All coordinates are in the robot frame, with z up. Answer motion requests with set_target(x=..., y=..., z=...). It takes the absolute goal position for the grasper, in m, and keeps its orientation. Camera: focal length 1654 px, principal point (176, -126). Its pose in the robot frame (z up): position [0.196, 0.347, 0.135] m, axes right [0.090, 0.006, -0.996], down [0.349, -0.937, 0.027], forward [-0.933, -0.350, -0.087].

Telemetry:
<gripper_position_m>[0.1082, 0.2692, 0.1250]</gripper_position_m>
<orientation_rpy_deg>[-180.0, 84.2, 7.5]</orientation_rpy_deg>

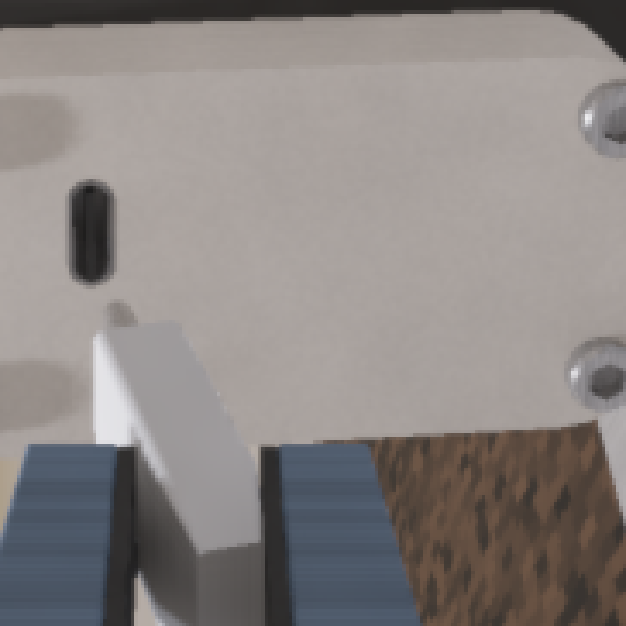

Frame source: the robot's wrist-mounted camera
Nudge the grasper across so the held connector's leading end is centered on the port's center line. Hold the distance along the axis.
set_target(x=0.1076, y=0.2736, z=0.1265)
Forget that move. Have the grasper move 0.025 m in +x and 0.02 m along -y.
set_target(x=0.1332, y=0.2492, z=0.1250)
